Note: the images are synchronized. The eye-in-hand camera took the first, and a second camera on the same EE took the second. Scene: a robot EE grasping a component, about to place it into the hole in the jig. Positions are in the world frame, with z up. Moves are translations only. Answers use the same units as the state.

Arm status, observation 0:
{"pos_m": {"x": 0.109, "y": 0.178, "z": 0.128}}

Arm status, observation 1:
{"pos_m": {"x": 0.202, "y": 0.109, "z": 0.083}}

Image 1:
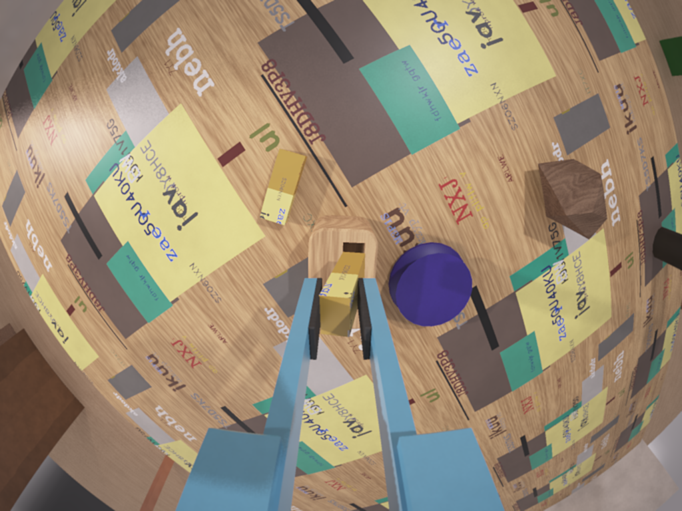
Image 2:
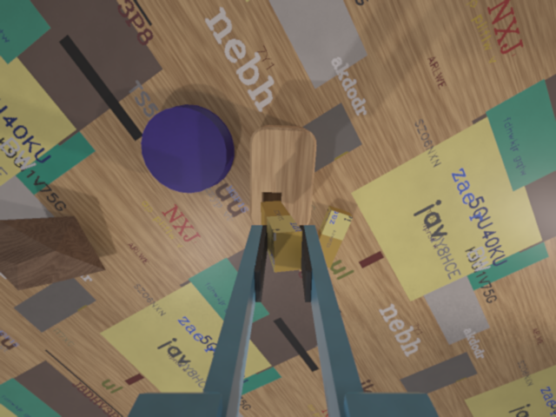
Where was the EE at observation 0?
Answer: {"x": 0.109, "y": 0.178, "z": 0.128}
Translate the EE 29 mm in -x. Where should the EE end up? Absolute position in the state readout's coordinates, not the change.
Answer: {"x": 0.173, "y": 0.109, "z": 0.083}
